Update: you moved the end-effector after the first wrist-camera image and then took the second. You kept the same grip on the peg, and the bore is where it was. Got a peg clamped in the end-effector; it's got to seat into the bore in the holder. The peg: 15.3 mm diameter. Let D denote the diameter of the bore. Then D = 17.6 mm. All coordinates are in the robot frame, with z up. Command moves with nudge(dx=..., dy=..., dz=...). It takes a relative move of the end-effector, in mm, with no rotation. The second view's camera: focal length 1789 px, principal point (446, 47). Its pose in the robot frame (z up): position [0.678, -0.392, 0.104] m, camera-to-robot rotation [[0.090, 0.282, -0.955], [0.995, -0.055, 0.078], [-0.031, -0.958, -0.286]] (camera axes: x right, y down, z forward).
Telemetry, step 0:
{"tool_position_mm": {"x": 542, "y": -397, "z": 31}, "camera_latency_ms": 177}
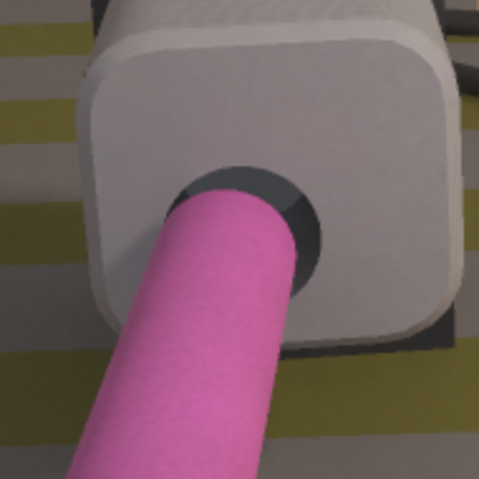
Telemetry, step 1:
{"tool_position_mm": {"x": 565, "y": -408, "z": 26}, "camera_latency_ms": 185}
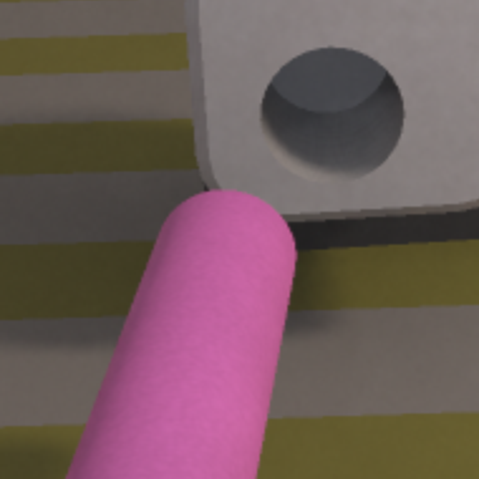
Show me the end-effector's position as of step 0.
{"x": 542, "y": -397, "z": 31}

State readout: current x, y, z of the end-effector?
{"x": 565, "y": -408, "z": 26}
